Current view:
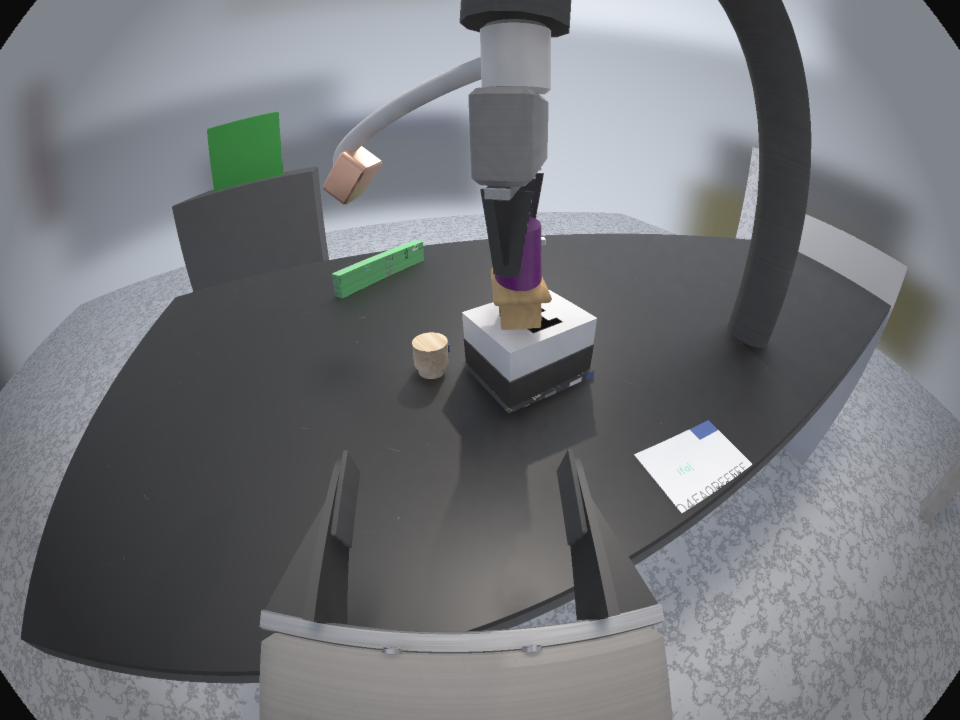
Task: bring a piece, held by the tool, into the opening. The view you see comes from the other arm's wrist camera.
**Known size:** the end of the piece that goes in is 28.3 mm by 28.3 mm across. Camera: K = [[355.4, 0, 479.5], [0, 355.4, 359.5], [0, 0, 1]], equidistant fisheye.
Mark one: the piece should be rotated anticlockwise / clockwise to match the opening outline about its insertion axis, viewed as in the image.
anticlockwise

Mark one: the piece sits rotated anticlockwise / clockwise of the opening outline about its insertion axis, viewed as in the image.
clockwise

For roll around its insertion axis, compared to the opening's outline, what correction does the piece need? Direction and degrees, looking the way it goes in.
Counterclockwise 30°

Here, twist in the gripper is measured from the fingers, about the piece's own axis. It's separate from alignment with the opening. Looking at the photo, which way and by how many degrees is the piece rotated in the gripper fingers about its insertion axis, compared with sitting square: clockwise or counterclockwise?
counterclockwise, 15°

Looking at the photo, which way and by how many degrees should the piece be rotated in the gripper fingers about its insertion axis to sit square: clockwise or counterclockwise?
clockwise, 15°

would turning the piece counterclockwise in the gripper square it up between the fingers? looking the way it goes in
no

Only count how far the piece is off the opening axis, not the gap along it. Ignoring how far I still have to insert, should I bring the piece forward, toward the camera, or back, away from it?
I should bring it back.

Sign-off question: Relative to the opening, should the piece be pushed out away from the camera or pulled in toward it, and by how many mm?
Out away from the camera, 4 mm

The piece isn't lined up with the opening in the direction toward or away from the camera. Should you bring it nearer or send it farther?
Farther

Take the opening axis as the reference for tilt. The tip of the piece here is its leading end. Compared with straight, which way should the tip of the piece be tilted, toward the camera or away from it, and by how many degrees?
Away from the camera, 3°

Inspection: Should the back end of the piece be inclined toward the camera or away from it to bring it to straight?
The back end should be inclined 3° toward the camera.

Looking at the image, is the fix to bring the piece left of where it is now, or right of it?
The fix is to bring it right.

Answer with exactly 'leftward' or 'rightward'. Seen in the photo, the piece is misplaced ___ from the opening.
leftward
